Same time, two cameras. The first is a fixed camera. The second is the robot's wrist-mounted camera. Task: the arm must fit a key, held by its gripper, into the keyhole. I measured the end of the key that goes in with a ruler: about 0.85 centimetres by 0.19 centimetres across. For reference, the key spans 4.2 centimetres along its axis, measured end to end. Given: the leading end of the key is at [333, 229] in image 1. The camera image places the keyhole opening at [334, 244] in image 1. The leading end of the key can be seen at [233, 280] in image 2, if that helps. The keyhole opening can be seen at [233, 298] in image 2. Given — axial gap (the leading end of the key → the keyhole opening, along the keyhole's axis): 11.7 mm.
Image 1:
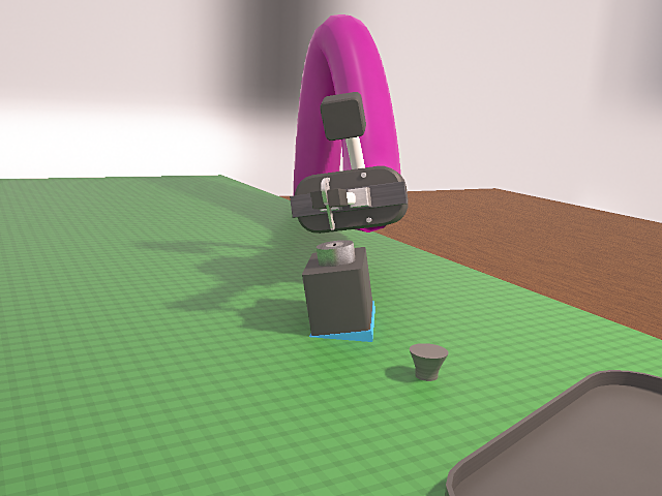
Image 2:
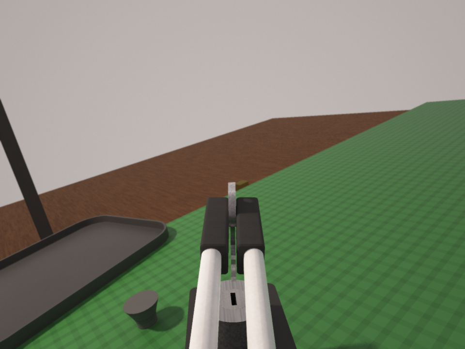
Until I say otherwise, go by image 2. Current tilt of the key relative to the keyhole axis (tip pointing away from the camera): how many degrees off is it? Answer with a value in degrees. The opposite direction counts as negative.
-14

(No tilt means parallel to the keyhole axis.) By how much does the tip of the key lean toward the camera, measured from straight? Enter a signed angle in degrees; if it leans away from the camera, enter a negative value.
14°

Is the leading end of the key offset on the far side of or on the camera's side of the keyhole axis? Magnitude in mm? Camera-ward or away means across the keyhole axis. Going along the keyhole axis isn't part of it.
4 mm to the camera's side

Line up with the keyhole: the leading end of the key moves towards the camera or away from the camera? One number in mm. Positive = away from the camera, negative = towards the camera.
4

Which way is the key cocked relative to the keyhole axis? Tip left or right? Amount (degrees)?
0°

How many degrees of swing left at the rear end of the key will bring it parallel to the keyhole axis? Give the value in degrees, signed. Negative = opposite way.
0
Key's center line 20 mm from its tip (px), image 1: [328, 206]
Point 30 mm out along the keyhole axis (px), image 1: [329, 207]
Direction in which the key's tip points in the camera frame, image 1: [0.17, 0.87, 0.46]
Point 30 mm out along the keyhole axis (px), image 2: [232, 237]
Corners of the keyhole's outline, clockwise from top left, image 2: [230, 293], [235, 292], [236, 305], [231, 305]
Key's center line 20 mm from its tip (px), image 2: [232, 233]
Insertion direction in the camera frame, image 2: [0.01, 0.97, 0.26]
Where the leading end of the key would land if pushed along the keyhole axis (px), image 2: [234, 304]
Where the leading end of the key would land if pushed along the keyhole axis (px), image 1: [335, 243]

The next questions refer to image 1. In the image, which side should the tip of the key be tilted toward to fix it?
Left

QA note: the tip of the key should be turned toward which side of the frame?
Left
